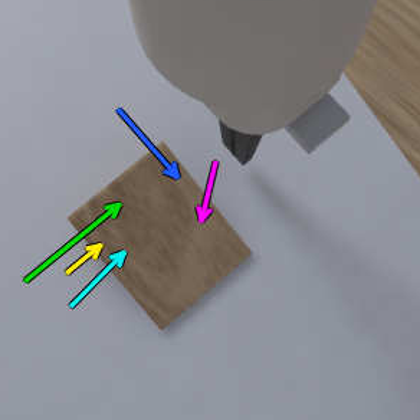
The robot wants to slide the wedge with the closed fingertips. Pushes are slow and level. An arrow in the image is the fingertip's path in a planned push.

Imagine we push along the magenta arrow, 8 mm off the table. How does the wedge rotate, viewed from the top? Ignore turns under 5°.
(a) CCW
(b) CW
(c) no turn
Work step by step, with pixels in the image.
The push goes from [215, 162] to [201, 220].
In the image, it goes mostly down.
The center of mass is at [151, 224].
The push's line passes right of the center of mass.
Pushing down, right of the center of mass, turns it clockwise.
Answer: b
